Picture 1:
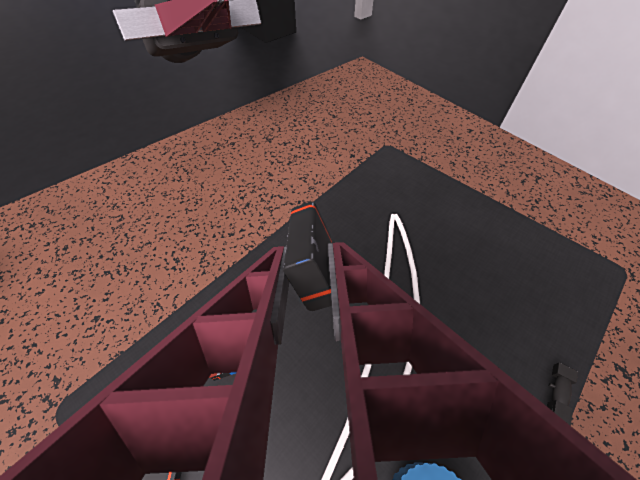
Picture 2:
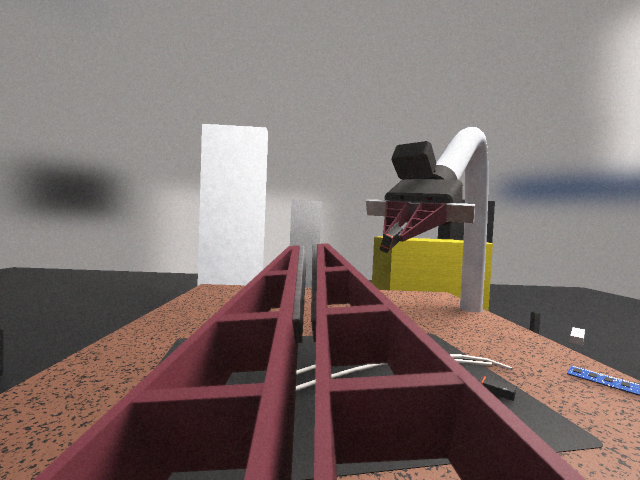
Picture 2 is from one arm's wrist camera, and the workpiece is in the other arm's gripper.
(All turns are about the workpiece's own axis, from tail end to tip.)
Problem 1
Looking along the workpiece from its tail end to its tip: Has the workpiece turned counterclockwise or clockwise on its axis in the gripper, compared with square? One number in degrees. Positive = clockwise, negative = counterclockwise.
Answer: -18
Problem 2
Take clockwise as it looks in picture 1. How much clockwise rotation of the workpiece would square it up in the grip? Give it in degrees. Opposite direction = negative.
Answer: 18
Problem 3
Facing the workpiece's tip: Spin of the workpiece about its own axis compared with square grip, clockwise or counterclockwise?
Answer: Clockwise
